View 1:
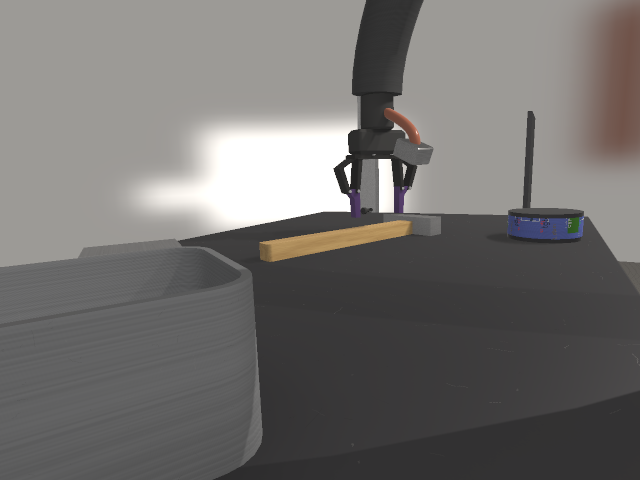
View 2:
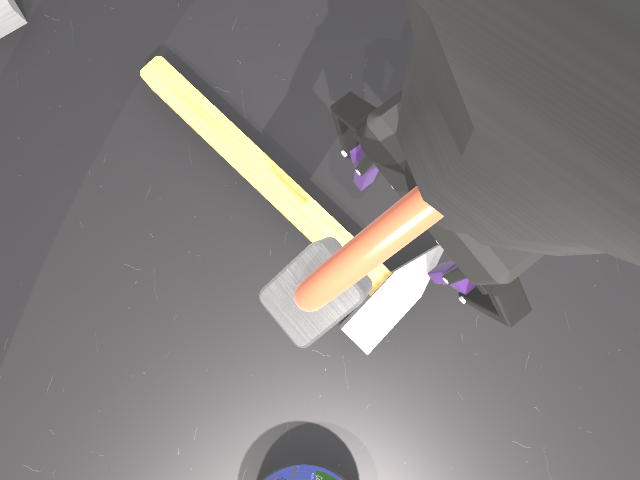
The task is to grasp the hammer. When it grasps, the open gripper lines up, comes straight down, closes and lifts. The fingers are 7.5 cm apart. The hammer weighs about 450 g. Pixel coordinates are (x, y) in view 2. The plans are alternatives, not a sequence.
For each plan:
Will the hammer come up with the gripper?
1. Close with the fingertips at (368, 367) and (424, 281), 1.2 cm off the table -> No
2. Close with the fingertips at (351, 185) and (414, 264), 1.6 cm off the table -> No
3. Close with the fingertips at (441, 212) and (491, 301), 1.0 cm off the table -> No
